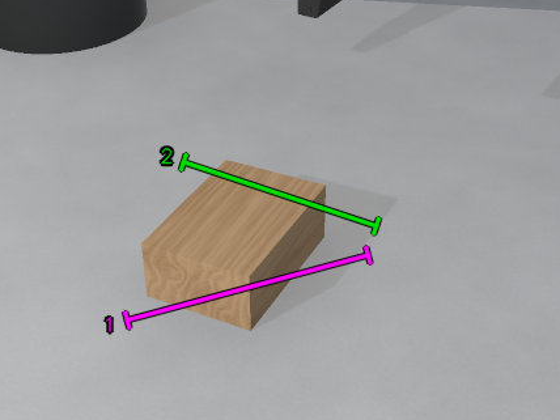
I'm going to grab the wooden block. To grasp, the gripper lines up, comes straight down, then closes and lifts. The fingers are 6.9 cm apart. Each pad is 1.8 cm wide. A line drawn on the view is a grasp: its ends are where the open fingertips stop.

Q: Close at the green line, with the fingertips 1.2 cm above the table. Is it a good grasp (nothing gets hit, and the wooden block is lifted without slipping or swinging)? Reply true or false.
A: true
